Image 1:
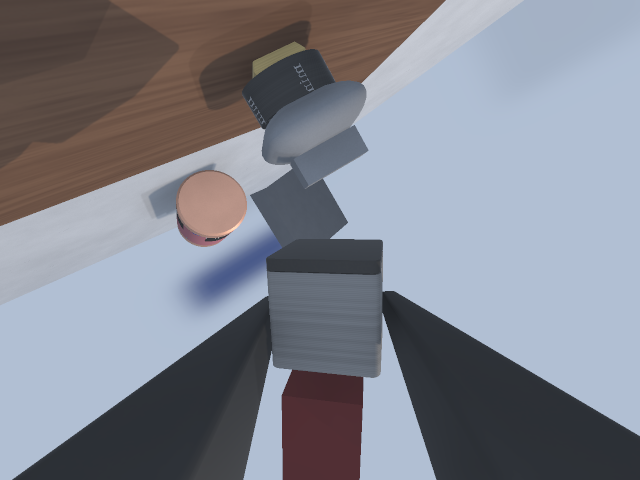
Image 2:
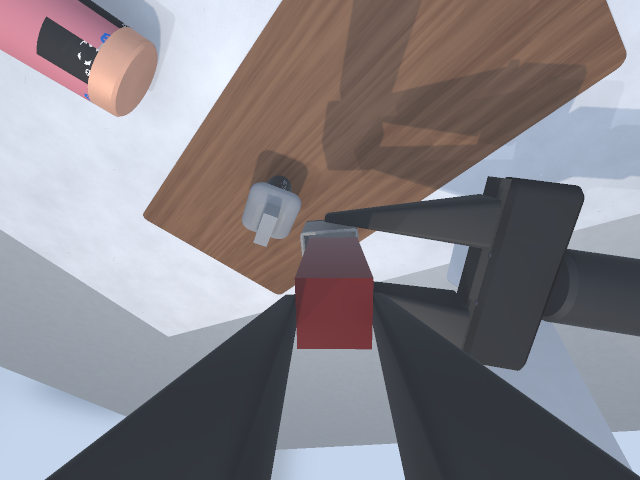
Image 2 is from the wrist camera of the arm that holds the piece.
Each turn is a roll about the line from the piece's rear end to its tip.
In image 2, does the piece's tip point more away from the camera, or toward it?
away
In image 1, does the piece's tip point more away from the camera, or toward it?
toward
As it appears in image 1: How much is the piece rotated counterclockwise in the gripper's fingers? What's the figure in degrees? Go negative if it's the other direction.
1
